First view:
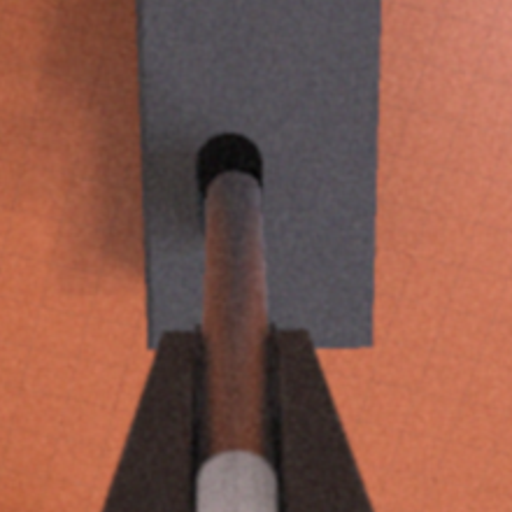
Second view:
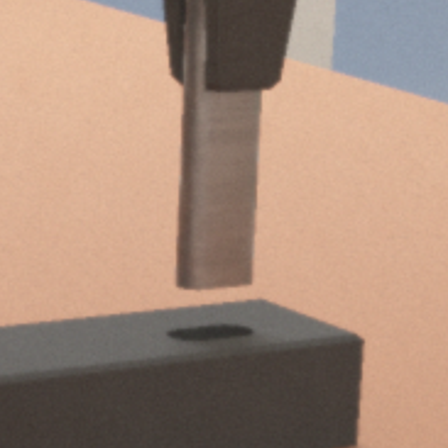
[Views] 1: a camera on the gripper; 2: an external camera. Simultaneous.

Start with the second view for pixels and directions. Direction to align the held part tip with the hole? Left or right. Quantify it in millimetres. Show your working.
Tip at (213, 284), hole at (210, 332)
Gap along the axis ≈ 9.5 mm
Pushed straight in, it lands at (211, 331)
Its miss has a component of 1.4 px right
Scale that way ≈ 5.21 px/mm
Offset = 1.4 / 5.21 = 0.3 mm
Final answer: left, 0.3 mm
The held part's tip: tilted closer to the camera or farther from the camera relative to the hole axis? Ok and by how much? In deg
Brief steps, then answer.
If it were straight, the held part would be seen about 77° from end-on
It's seen about 77° from end-on
Its rear end leans 77 - 77 = 0°
Final answer: 0 degrees
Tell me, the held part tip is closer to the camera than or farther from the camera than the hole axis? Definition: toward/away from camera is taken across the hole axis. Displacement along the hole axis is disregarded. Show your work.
The second view: tip at (213, 284), hole at (210, 332)
The first view: tip at (234, 224), hole at (229, 190)
Let g be the gap along the axis, d the offset away from the second view's camera, and s the offset to the right in the second view
s ≈ 0.3 mm
In the second view it looks 9.5 mm out along the axis: 0.97 g + 0.25 d = 9.5
In the first view it looks 0.6 mm across the axis (right is positive): 0.84 d - 0.55 s = 0.6
Solving: g = 9.6 mm, d = 0.9 mm
Final answer: farther
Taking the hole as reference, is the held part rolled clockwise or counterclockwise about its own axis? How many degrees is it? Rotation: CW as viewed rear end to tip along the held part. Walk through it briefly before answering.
Across its tip, its midline runs from (178, 287) to (248, 280)
Matched to the hole, that would run from (178, 287) to (248, 280)
So it's rolled about 0°
Final answer: 0 degrees
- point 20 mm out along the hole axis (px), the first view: (229, 255)
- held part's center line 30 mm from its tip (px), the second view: (220, 130)
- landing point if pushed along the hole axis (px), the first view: (234, 195)
